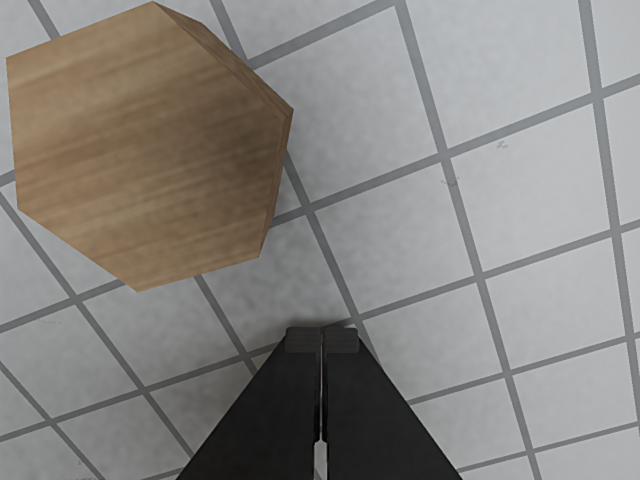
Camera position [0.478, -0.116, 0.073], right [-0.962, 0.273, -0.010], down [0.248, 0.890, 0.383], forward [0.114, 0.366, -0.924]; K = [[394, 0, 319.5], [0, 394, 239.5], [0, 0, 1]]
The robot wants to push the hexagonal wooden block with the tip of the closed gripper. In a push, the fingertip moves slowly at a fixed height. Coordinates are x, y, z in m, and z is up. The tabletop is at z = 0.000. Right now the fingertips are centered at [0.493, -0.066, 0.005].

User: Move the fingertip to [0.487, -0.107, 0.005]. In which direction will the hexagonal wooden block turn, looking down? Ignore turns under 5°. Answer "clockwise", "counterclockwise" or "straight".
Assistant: counterclockwise
